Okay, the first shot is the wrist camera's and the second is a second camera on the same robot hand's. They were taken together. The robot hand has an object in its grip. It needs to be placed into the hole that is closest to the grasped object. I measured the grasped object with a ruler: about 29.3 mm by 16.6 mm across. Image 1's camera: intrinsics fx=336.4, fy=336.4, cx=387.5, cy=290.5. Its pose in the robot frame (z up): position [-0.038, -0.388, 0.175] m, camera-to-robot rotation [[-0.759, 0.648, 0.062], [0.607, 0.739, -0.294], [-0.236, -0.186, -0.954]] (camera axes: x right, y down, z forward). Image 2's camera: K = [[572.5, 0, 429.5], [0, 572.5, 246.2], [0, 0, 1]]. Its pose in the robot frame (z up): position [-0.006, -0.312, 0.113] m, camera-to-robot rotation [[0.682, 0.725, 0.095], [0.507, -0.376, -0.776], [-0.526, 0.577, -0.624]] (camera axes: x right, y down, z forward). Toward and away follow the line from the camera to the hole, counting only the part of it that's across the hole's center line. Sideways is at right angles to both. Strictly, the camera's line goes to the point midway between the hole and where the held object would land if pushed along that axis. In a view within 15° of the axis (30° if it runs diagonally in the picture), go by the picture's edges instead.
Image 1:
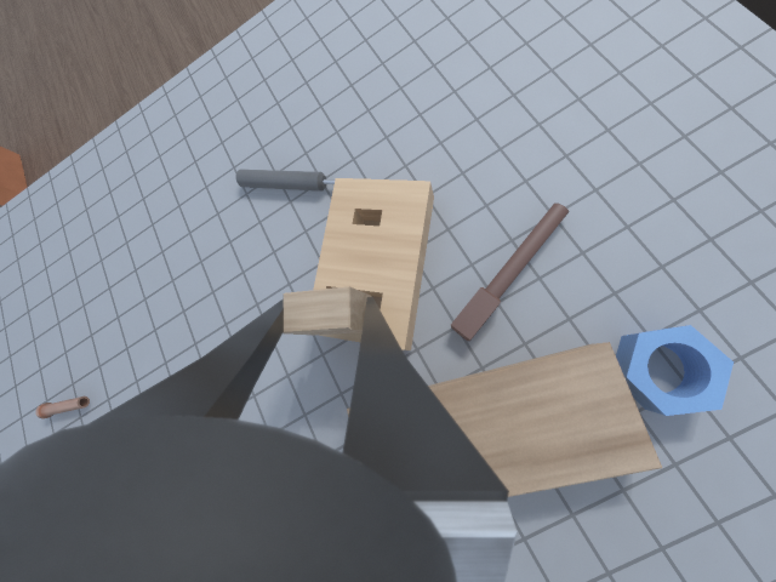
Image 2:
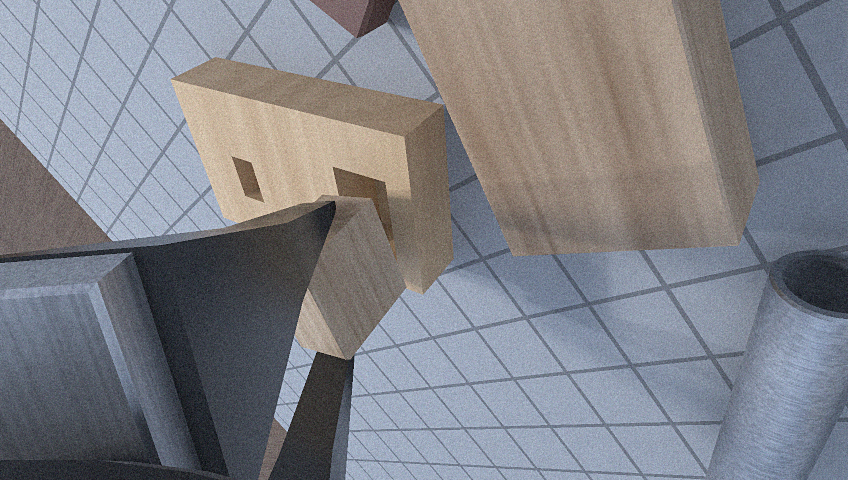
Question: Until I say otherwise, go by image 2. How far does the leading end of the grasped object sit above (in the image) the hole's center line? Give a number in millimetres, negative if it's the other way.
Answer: -4
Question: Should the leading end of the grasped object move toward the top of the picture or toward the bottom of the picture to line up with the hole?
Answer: up
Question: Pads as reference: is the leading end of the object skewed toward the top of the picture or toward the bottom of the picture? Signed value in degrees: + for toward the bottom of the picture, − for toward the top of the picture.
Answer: -16
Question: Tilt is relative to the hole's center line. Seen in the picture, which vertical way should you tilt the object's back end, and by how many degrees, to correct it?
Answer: Up, 3°
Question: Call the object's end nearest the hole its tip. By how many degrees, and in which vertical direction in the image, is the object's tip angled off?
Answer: 3° up
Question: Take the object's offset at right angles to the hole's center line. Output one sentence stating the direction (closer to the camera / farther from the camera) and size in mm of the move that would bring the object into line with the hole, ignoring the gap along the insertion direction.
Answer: Move it 4 mm farther from the camera.
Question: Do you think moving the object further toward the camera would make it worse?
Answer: Yes
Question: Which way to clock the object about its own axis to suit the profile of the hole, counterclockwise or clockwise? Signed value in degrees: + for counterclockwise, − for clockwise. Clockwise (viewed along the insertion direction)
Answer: -12
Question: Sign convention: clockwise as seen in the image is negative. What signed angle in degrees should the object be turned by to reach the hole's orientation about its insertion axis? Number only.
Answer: -12
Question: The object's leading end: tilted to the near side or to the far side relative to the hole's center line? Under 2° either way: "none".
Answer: none
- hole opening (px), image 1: [351, 306]
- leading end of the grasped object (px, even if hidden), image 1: [343, 316]
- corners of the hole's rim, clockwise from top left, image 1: [326, 285], [383, 292], [377, 328], [319, 319]
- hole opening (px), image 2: [366, 219]
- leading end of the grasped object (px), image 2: [367, 240]
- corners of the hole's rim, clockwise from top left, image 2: [332, 166], [385, 182], [398, 269], [350, 251]
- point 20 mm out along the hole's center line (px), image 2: [320, 262]
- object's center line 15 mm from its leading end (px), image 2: [333, 276]
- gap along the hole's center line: 7 mm
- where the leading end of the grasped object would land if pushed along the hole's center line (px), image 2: [382, 225]
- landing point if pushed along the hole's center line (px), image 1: [349, 317]
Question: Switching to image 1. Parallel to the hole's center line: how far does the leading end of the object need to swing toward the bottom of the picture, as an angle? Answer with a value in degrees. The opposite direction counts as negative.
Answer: 3
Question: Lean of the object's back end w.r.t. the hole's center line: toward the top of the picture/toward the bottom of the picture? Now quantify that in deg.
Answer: 3° down
